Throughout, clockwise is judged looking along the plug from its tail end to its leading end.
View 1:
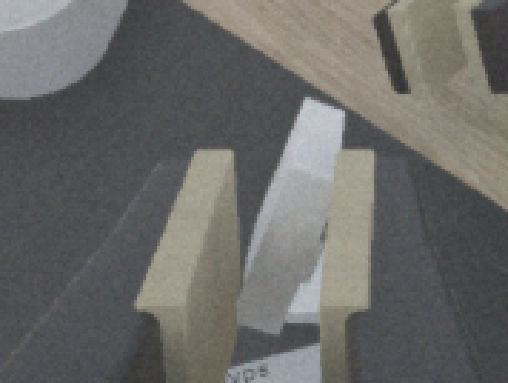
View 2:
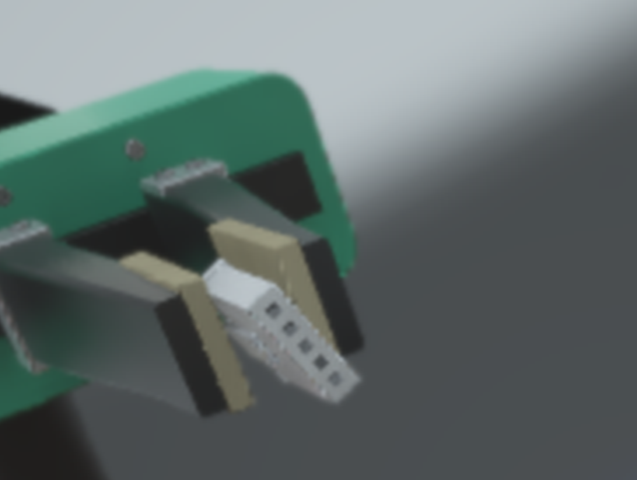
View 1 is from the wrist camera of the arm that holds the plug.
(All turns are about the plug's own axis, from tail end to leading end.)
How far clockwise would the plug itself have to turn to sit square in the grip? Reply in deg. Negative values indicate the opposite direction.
-22
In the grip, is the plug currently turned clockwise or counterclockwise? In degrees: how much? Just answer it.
Clockwise, 22°
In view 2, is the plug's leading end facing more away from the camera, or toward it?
Toward
